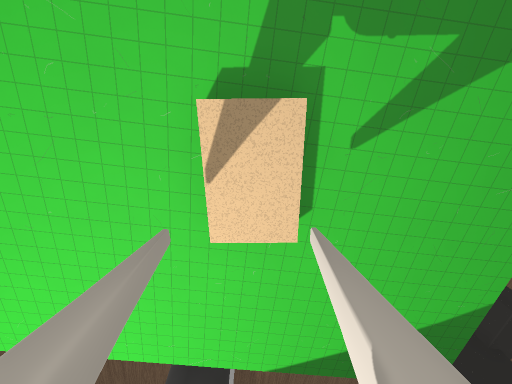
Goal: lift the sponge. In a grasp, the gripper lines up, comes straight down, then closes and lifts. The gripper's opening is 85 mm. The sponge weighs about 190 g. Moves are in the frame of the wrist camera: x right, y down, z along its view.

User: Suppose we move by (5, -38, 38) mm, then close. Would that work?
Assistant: Yes

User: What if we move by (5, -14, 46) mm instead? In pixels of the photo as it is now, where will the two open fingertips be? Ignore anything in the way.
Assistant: (197, 207) and (302, 206)
